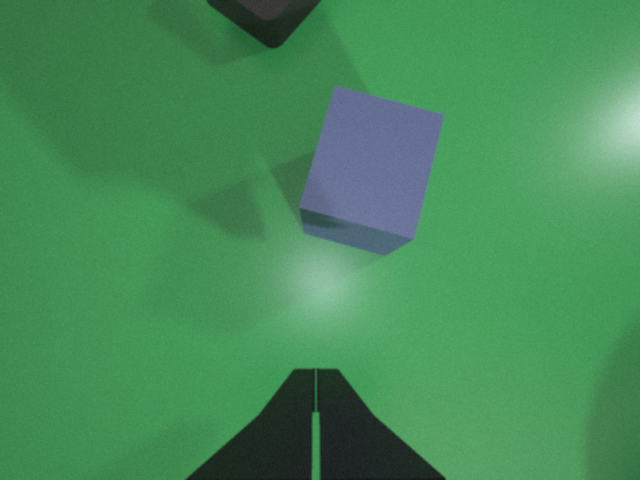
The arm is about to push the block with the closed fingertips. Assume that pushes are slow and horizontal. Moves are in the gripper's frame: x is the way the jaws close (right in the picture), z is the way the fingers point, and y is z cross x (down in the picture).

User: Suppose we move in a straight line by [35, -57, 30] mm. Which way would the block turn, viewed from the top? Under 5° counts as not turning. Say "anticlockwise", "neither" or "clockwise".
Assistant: anticlockwise
